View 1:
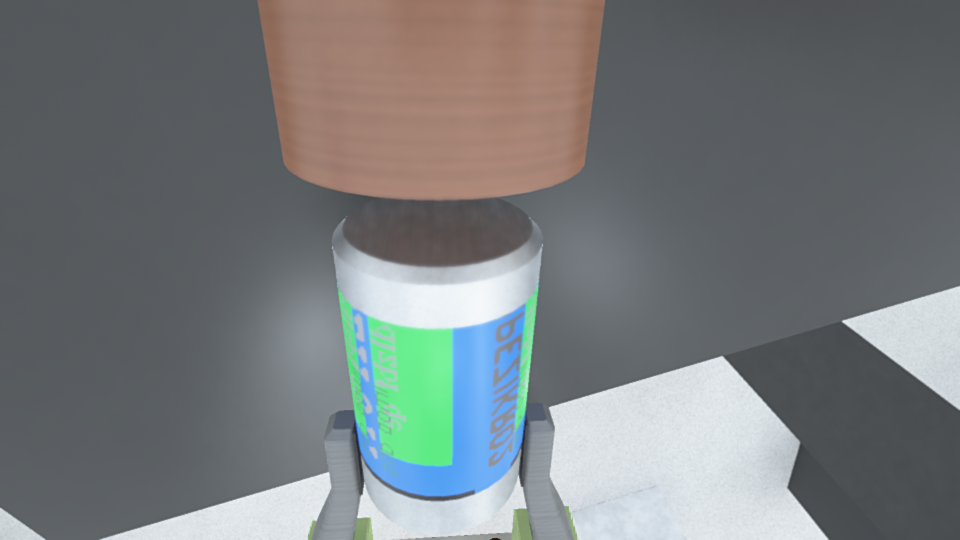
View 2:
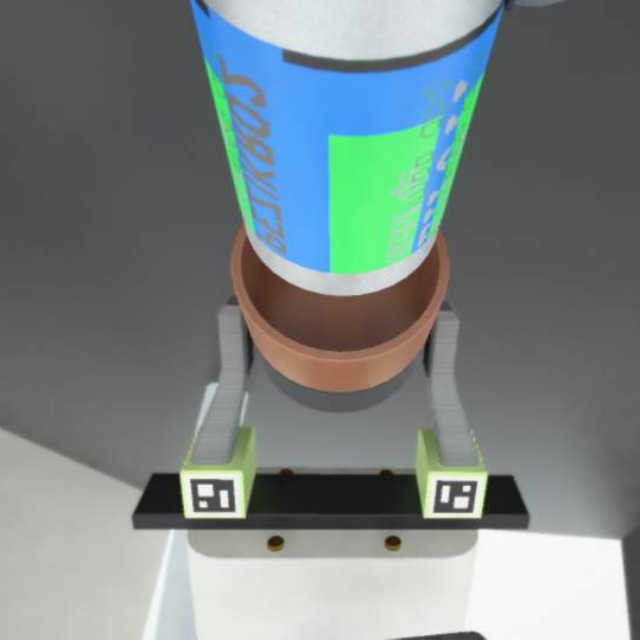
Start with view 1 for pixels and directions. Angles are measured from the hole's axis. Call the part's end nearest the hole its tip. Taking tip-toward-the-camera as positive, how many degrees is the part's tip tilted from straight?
2 degrees
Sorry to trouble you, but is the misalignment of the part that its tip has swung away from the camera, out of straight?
No
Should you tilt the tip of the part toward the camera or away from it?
away
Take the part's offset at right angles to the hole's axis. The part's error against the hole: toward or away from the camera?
Away
